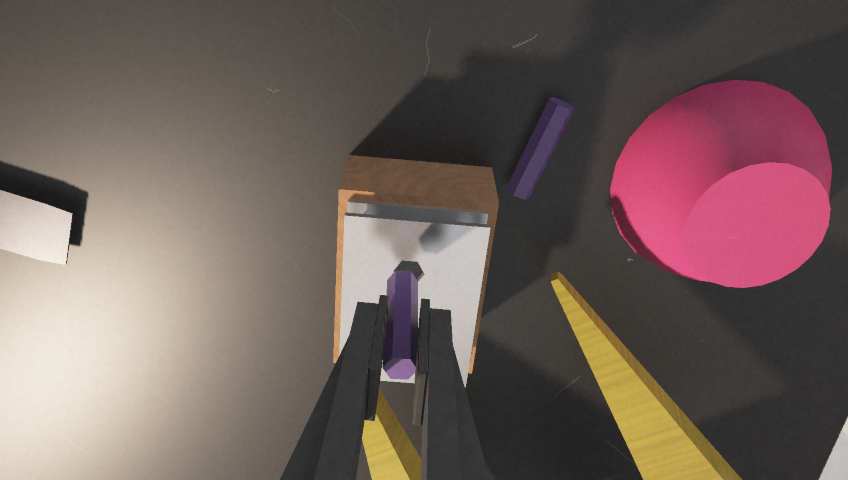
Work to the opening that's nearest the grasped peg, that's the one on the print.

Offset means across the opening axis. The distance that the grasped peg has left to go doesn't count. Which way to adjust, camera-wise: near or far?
Far.
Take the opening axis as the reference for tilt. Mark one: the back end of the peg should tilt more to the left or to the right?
left
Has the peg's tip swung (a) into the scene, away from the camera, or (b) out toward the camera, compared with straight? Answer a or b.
b
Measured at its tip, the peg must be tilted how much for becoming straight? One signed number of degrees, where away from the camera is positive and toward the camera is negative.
+8.9°
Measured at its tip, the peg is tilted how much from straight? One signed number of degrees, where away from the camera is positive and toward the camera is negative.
-8.9°
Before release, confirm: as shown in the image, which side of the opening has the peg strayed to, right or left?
Left
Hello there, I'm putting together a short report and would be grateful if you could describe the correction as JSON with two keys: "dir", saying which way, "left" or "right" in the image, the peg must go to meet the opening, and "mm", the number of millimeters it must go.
{"dir": "right", "mm": 1.5}
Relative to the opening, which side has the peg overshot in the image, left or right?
Left
